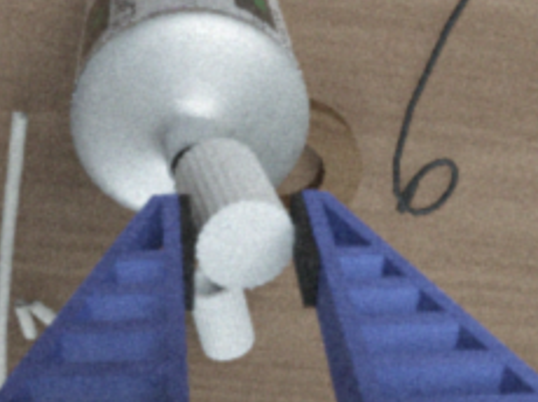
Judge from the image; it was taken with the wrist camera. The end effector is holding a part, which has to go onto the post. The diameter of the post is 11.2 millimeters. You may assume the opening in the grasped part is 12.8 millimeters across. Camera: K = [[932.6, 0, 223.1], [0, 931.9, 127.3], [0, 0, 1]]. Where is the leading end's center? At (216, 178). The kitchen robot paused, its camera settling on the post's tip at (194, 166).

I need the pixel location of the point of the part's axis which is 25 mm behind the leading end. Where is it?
(246, 245)
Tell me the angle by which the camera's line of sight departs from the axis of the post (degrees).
31.5°
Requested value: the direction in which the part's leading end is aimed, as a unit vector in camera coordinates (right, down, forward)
[-0.20, -0.39, 0.90]
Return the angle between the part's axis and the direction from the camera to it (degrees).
28.8°
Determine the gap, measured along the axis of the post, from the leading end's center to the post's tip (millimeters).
5.0 mm
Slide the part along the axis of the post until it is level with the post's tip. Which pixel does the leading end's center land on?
(215, 164)
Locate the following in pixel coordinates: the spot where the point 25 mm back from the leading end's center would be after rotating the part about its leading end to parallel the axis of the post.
(226, 258)
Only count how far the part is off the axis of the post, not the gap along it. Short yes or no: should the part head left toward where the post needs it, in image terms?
Yes
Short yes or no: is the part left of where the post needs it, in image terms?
No
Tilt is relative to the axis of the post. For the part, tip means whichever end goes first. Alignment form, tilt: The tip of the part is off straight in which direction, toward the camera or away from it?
The tip is off straight by 4.8° away from the camera.
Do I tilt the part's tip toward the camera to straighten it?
Yes.
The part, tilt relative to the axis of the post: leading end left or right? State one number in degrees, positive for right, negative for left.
-8.0
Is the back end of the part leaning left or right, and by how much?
Right, 8.0°
